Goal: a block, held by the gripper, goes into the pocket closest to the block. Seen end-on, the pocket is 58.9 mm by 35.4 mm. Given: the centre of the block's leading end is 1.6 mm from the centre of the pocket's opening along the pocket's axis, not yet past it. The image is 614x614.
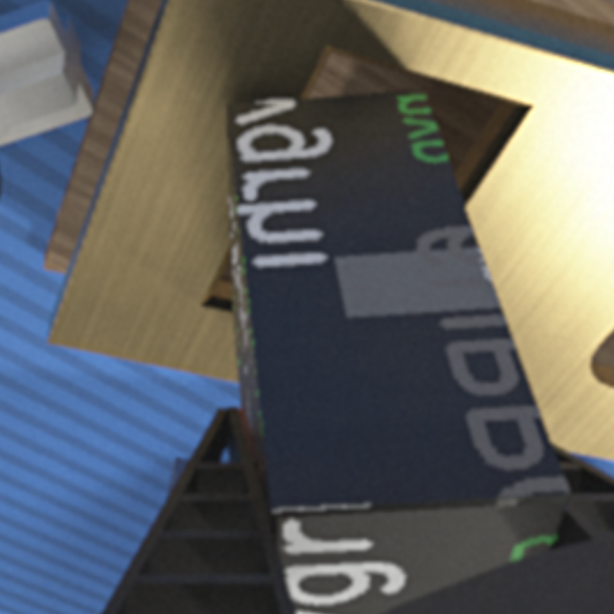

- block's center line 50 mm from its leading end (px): (358, 430)
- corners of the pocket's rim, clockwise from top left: (332, 59), (519, 111), (368, 336), (212, 301)
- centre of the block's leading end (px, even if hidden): (317, 222)
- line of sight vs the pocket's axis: 41°
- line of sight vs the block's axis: 41°

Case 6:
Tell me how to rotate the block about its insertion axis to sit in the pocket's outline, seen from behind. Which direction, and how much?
Clockwise, 22 degrees

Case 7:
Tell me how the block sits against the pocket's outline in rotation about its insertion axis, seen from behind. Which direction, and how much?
Counterclockwise, 22 degrees
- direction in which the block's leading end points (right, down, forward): [0.00, -0.70, 0.71]
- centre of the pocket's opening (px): (352, 214)

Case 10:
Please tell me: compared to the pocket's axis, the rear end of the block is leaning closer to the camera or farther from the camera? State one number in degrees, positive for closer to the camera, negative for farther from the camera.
0
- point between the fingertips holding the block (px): (352, 425)

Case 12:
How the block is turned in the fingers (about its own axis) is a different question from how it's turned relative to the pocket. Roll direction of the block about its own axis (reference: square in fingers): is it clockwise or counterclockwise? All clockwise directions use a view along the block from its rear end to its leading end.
counterclockwise
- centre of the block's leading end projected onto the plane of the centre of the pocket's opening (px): (316, 217)

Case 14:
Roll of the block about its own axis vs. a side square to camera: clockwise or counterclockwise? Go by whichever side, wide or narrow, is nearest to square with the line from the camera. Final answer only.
clockwise
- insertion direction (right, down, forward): [0.00, -0.70, 0.71]
